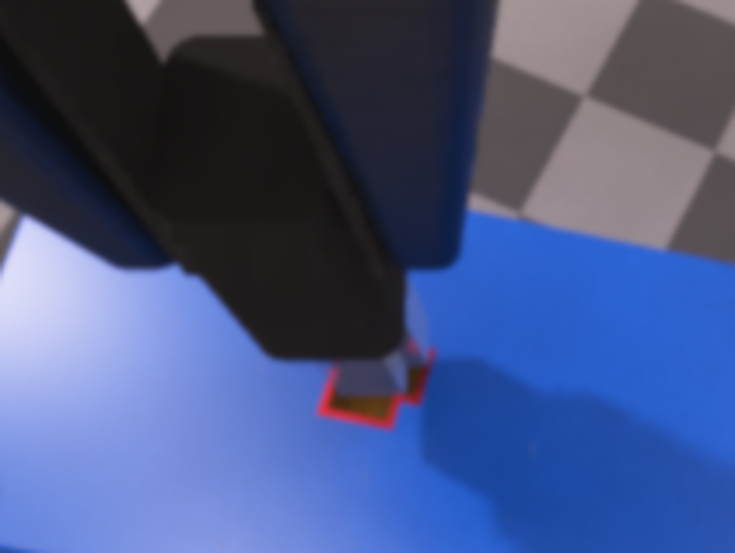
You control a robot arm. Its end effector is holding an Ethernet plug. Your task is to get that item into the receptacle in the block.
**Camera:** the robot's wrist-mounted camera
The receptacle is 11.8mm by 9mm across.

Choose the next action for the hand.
Tilt the Ethernet plug's tail end 3° down in the image, pivoting on its bottom. Twist it 14° clockwise, as seen from its tail end. Move the Ethernet plug 2.7 mm left and 0.7 mm up in the image. Then guide it straight in.
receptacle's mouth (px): [371, 366]
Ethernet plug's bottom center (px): [375, 345]
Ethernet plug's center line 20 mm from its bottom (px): [321, 254]
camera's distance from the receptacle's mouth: 13.4 cm
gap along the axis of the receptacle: 8.4 mm
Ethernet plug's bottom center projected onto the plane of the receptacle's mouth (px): [395, 372]
